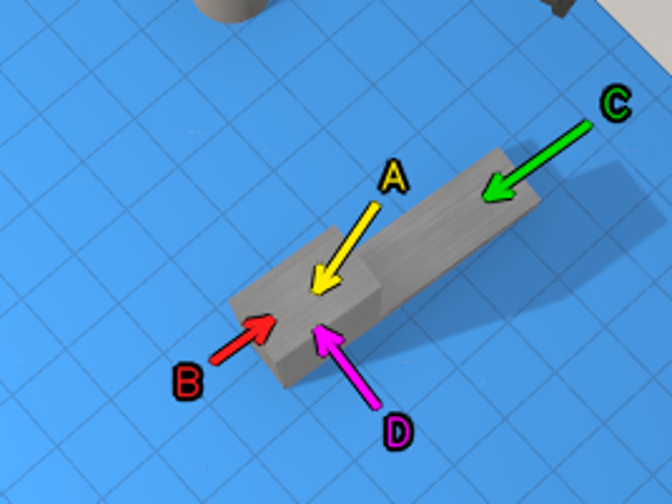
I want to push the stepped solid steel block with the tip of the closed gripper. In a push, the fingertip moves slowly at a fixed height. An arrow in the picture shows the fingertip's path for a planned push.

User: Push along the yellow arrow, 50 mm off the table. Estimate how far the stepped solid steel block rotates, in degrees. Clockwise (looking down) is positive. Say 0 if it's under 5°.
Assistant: -14
